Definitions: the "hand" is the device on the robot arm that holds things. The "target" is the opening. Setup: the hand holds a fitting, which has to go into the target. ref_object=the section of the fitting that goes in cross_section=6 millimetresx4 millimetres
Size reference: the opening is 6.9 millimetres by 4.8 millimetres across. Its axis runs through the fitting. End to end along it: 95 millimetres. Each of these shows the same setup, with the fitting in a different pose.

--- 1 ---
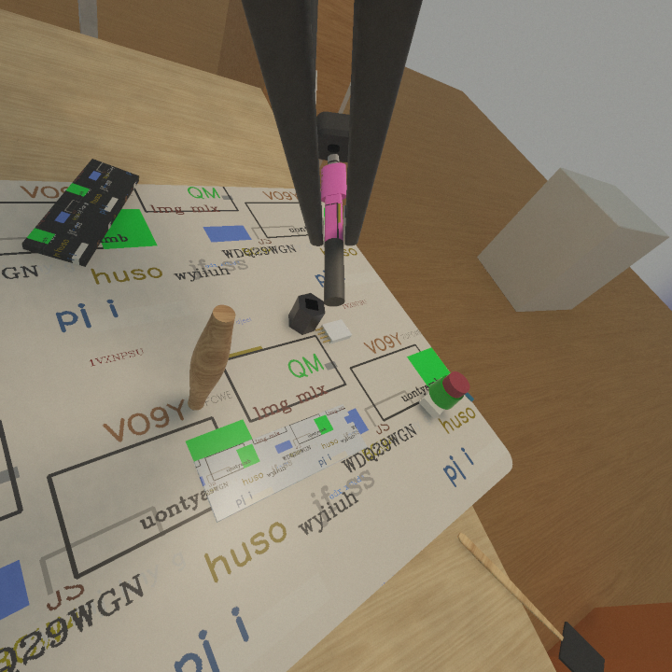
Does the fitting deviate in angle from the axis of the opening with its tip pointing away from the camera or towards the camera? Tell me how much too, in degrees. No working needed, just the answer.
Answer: 4 deg away
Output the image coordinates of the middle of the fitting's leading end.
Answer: [333, 157]
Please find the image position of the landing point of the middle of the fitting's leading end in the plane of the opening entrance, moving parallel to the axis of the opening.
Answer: [333, 151]
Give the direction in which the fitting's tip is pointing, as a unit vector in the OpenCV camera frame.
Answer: [-0.01, -0.86, 0.51]

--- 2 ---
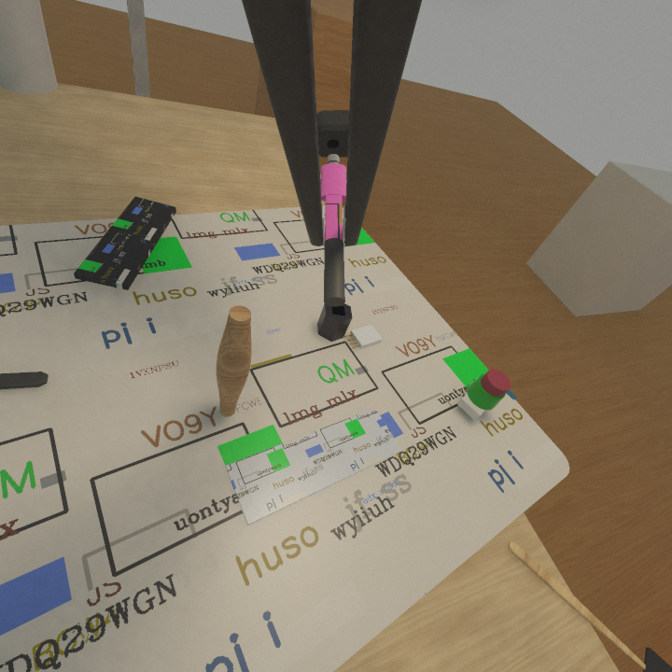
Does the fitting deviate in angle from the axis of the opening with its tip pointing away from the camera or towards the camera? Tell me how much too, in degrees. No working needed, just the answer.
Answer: 0 deg
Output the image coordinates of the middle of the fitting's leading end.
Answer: [333, 157]
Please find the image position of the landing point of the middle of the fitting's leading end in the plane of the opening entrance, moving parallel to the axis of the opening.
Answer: [333, 144]
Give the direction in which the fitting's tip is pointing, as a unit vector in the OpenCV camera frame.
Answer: [-0.01, -0.86, 0.51]

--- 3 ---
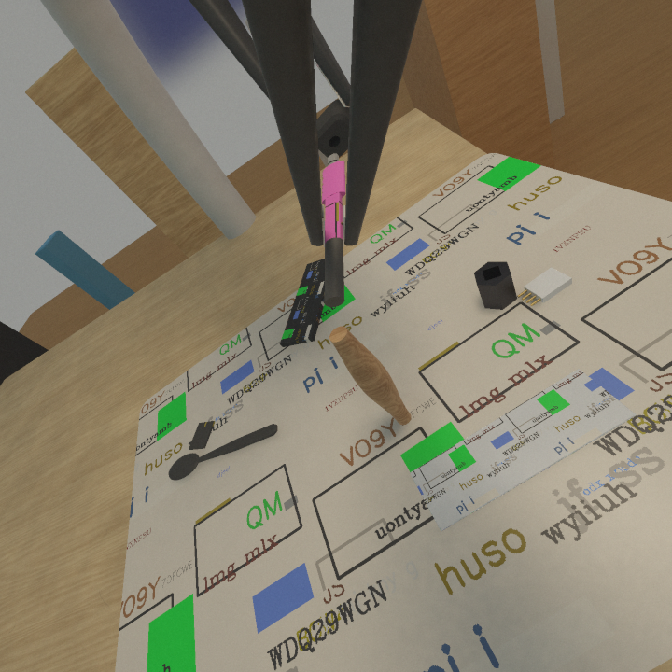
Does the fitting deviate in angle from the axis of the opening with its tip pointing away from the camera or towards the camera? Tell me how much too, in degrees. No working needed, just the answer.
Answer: 0 deg
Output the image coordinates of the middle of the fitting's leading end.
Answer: [333, 157]
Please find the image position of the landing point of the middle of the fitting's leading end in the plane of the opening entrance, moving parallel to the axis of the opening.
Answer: [333, 147]
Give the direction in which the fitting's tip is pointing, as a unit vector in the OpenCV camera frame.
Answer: [-0.01, -0.86, 0.51]

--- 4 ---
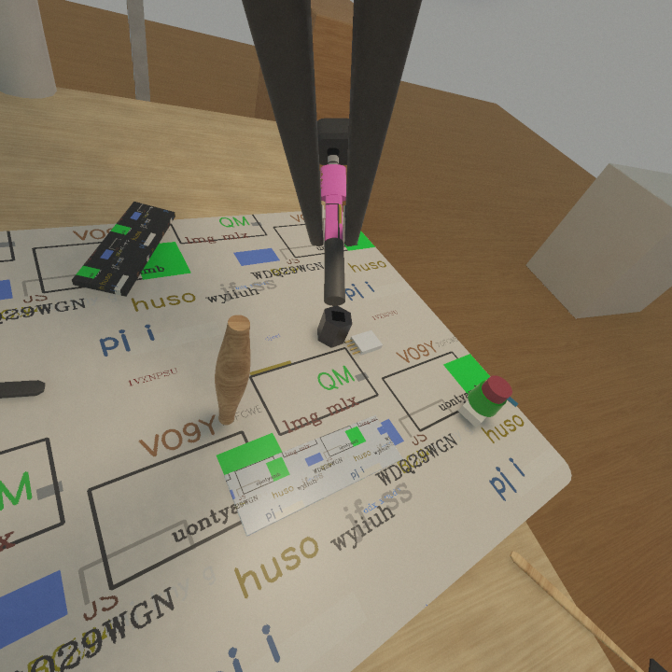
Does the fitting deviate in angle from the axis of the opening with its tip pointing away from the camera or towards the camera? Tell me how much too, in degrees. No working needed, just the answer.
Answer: 0 deg
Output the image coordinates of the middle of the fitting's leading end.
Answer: [333, 158]
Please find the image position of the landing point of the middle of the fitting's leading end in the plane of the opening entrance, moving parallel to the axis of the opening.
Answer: [333, 151]
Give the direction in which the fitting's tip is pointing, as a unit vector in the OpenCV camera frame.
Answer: [-0.01, -0.85, 0.52]

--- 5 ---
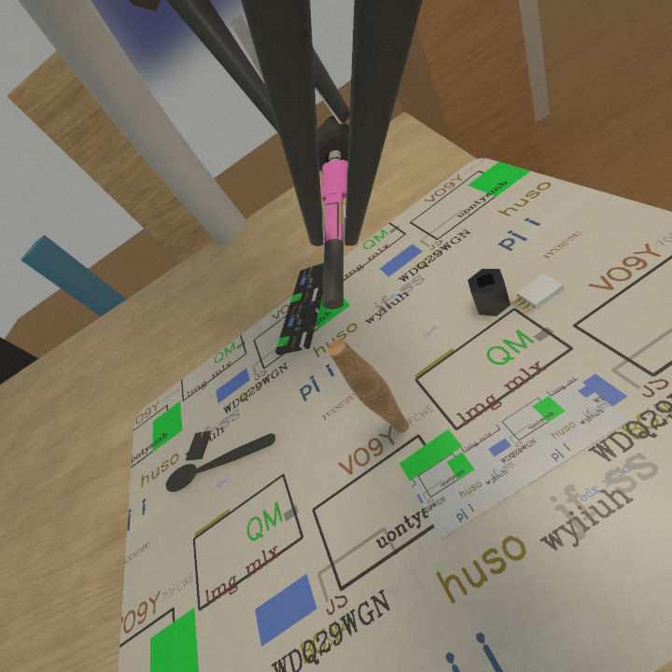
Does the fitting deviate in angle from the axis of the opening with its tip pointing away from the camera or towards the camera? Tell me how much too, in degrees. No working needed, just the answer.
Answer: 2 deg towards
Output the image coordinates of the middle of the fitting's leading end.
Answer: [334, 153]
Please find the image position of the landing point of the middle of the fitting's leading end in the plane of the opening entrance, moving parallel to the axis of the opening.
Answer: [334, 150]
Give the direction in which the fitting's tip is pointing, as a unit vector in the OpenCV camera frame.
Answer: [0.01, -0.88, 0.48]

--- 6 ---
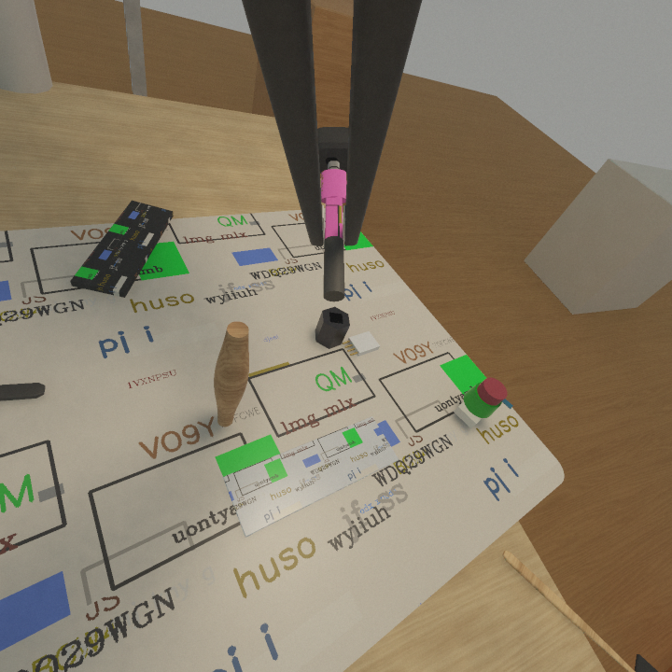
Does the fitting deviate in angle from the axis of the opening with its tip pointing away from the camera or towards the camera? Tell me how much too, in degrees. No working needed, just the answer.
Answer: 5 deg away
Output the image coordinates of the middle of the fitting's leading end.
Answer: [333, 164]
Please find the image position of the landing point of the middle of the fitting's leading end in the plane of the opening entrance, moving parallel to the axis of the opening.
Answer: [333, 160]
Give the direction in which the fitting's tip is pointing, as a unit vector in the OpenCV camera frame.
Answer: [0.00, -0.82, 0.57]

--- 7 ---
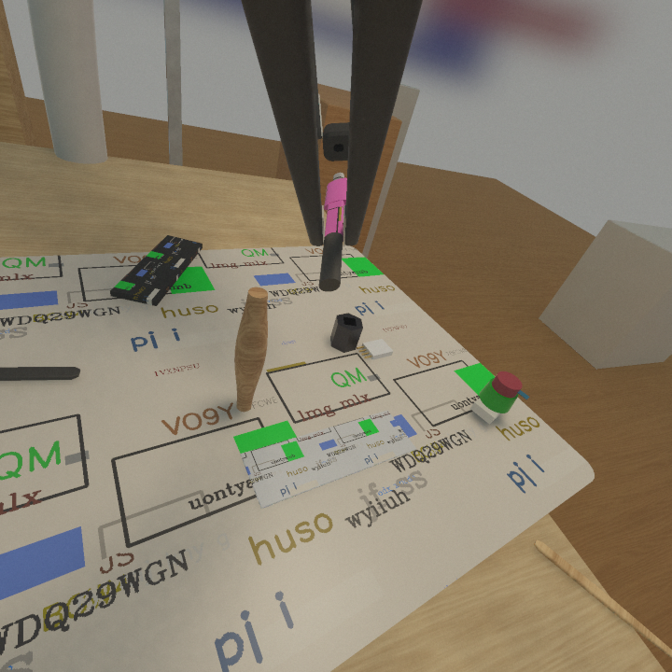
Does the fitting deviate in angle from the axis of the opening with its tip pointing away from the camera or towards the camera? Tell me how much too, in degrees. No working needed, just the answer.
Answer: 1 deg away
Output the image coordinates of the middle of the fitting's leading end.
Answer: [338, 176]
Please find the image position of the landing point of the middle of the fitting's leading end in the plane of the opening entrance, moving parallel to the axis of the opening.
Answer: [338, 141]
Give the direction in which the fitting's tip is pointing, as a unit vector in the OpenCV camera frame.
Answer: [0.04, -0.74, 0.67]

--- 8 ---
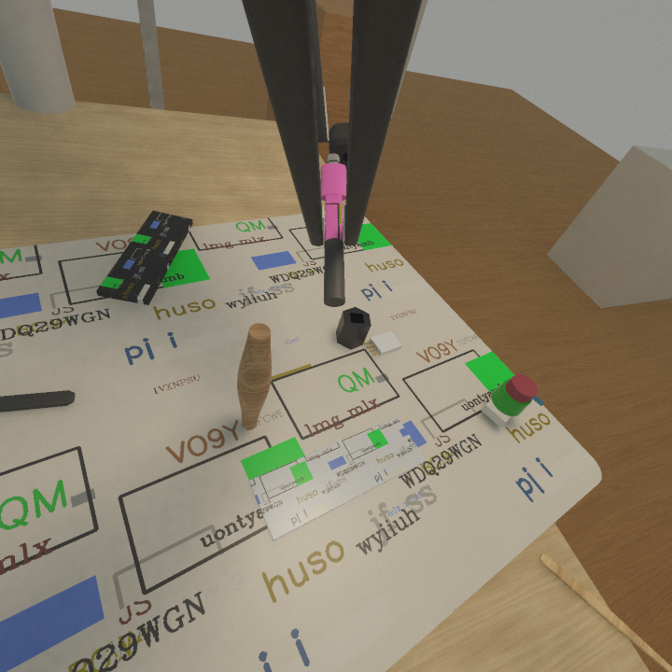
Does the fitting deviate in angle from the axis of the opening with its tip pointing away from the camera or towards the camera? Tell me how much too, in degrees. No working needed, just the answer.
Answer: 0 deg
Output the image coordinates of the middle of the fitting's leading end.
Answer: [333, 157]
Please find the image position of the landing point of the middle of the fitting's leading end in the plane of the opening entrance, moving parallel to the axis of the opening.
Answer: [333, 154]
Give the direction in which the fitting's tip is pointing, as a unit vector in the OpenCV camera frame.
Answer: [-0.01, -0.86, 0.51]
